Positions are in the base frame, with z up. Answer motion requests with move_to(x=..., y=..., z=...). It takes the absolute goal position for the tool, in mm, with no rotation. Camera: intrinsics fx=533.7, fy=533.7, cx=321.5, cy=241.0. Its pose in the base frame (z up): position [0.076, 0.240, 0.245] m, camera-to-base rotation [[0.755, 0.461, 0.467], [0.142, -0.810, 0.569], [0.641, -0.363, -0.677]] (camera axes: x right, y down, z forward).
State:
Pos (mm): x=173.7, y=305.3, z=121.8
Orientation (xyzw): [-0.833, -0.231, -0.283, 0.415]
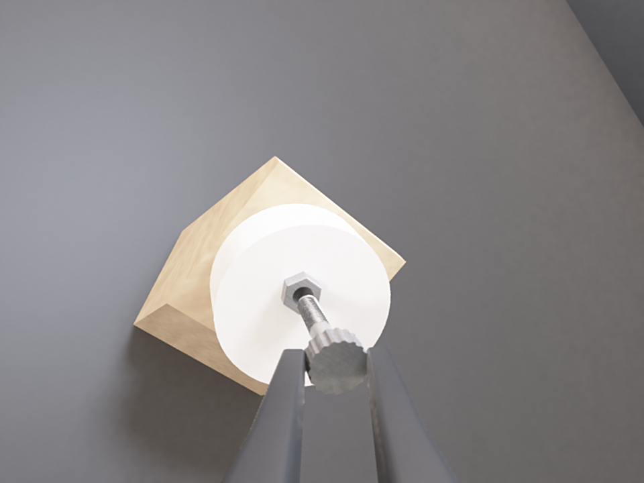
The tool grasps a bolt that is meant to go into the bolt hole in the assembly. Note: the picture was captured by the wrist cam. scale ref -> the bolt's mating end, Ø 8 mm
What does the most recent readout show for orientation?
[-0.833, -0.231, -0.283, 0.415]
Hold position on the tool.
move_to(x=173.7, y=305.3, z=121.8)
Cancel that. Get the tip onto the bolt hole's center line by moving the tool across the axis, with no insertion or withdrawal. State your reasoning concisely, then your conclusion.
Now at x=173.7, y=305.3, z=121.8
Move by x=0.1, y=-0.1, z=-0.1
x: 173.7 + 0.1 = 173.8
y: 305.3 - 0.1 = 305.2
z: 121.8 - 0.1 = 121.7
So: move_to(x=173.8, y=305.2, z=121.7)
